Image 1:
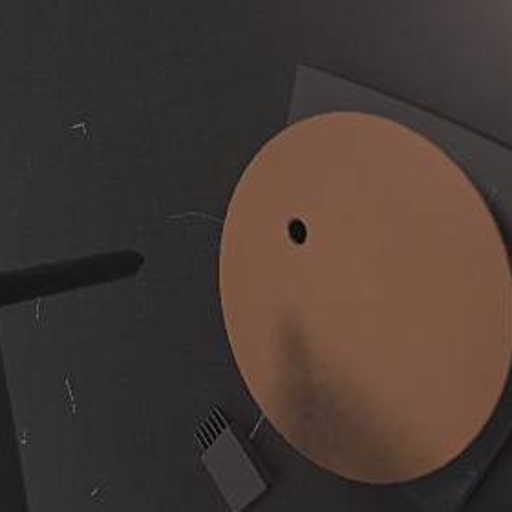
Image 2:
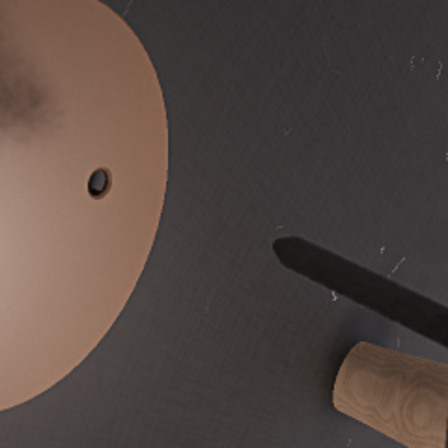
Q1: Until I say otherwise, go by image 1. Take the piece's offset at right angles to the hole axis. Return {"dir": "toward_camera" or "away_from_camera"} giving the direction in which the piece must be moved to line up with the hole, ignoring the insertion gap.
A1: {"dir": "away_from_camera"}

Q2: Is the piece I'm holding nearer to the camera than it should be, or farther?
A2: It's nearer than it should be.

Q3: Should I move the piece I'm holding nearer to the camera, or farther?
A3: I should move it farther.

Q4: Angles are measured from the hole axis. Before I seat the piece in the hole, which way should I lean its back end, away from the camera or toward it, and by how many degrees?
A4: Away from the camera, by 6 degrees.

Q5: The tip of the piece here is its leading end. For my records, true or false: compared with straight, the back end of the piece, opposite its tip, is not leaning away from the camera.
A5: True
